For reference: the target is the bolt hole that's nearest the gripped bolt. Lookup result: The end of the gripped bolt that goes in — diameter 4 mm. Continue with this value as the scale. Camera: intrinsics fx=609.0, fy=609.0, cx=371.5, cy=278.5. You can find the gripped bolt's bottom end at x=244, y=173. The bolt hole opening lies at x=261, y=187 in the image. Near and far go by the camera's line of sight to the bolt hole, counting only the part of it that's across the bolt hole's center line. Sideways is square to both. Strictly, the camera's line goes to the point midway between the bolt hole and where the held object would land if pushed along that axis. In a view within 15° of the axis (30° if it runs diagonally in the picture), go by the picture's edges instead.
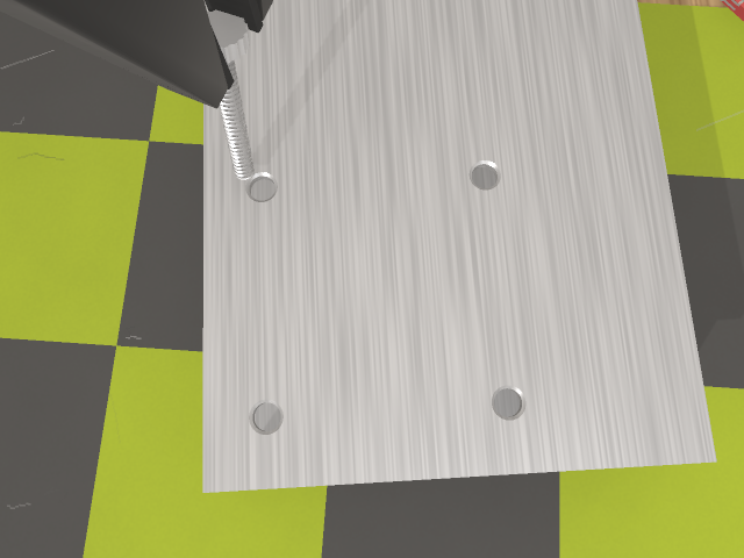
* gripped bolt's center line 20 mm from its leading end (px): x=227, y=89
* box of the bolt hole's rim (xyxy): [248, 174, 274, 199]
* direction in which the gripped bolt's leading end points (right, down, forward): [-0.03, 0.55, 0.83]
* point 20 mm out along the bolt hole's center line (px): x=240, y=142
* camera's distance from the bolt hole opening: 12.2 cm
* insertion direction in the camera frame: [0.00, 0.22, 0.98]
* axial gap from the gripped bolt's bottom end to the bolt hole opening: 2.2 mm
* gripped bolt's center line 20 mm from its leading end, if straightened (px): x=219, y=125
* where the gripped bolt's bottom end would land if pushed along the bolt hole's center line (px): x=247, y=177

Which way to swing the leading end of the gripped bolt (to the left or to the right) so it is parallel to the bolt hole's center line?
right

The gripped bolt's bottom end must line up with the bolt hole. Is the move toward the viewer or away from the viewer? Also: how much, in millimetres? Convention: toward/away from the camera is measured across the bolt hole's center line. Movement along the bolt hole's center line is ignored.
3.1 mm toward

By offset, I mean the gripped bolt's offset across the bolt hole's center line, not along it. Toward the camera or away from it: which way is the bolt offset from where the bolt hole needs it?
Away

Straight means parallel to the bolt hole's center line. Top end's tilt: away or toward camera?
away

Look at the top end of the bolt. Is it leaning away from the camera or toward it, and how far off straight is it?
Away from the camera, 18 degrees
